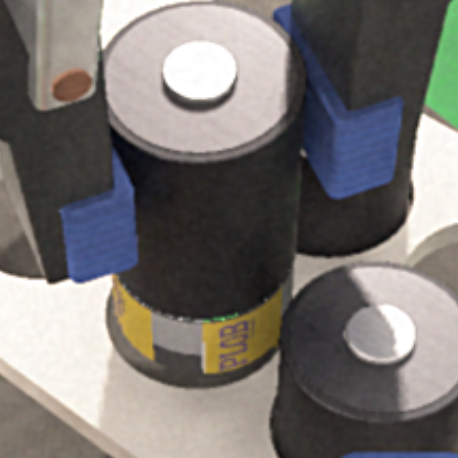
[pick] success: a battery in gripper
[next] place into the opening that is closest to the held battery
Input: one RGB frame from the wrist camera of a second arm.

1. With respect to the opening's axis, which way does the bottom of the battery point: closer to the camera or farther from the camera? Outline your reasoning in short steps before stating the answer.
If it were straight, the battery would be seen about 37° from end-on
It's seen about 33° from end-on
Its rear end leans 37 - 33 = 4° closer to the camera, so its bottom points farther from the camera
Final answer: Farther

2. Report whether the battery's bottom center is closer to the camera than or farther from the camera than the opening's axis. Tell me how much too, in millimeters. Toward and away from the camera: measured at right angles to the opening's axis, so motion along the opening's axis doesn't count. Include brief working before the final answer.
Bottom at (202, 297), opening at (196, 312)
Gap along the axis ≈ 6.7 mm
Pushed straight in, it lands at (202, 324)
Its miss has a component of 12.2 px closer to the camera
Scale that way ≈ 5.4 px/mm
Offset = 12.2 / 5.4 = 2.3 mm
Final answer: Closer, 2.3 mm

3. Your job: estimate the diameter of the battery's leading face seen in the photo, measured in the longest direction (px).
178 px

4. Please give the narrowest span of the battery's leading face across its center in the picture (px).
149 px

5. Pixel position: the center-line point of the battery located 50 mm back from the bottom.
(199, 76)

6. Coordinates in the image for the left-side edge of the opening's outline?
(104, 313)

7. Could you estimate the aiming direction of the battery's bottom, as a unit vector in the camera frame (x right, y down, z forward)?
[0.10, 0.56, 0.82]

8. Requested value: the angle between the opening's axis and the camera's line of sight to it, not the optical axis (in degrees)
36°

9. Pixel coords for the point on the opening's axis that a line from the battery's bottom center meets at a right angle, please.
(196, 285)
